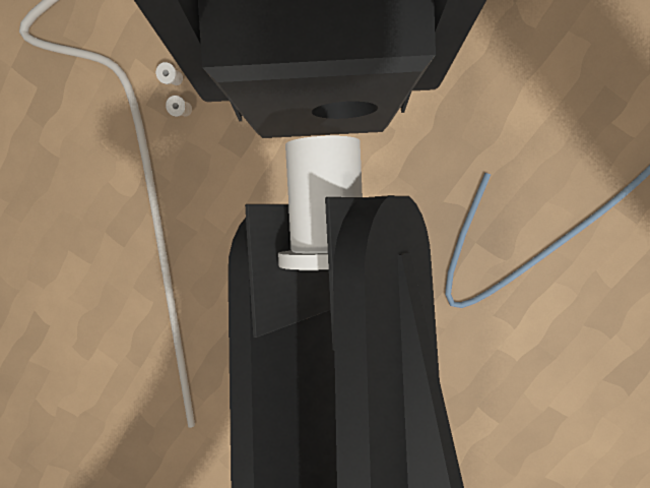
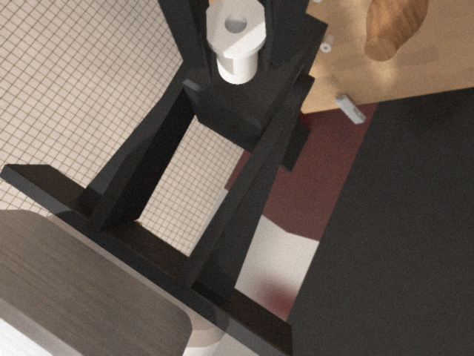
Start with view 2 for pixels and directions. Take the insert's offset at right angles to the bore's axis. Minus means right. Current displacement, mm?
2 mm
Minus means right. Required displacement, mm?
-2 mm
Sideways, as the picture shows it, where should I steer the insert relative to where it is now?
Further right
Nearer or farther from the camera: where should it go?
farther
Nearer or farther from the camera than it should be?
nearer
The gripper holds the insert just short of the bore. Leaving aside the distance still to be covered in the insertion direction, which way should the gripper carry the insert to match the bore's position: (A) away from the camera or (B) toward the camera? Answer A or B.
A
